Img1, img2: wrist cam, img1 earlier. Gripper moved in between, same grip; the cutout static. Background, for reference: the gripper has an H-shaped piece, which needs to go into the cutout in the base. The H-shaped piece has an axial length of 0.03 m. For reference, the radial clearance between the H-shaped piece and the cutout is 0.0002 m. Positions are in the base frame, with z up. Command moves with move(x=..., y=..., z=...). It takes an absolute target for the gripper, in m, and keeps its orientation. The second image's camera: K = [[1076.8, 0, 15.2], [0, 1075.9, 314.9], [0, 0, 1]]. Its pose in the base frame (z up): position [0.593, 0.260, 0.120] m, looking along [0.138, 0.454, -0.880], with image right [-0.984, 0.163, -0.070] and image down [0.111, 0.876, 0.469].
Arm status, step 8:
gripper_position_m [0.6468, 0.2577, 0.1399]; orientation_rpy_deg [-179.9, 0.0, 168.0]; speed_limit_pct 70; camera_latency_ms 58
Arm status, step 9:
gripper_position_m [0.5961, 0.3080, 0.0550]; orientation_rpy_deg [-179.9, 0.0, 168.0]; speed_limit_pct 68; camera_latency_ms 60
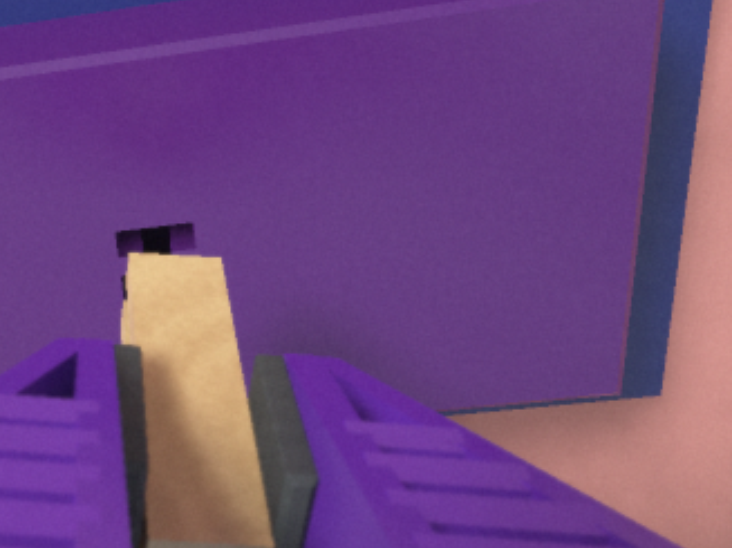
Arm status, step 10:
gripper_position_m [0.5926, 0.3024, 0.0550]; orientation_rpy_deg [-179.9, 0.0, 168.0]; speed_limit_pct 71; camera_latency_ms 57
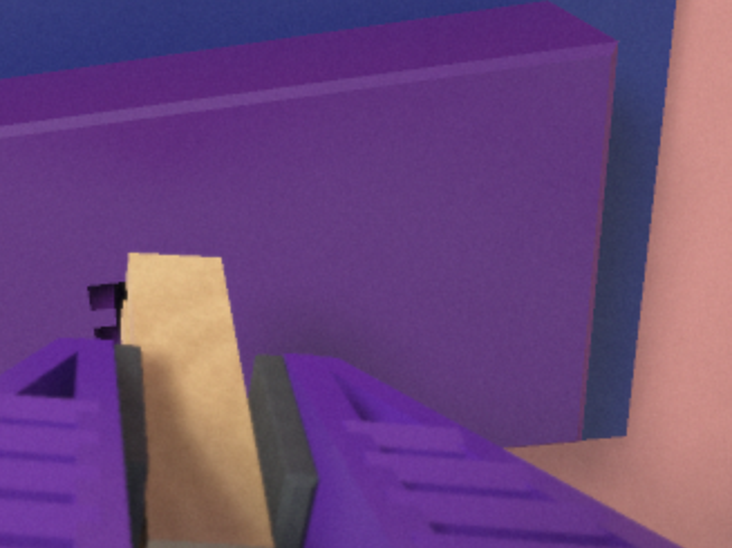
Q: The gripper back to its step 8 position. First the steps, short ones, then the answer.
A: Now at [0.5926, 0.3024, 0.0550]
Move by [0.0542, -0.0447, 0.0849]
x: 0.5926 + 0.0542 = 0.6468
y: 0.3024 - 0.0447 = 0.2577
z: 0.0550 + 0.0849 = 0.1399
Answer: move(x=0.6468, y=0.2577, z=0.1399)
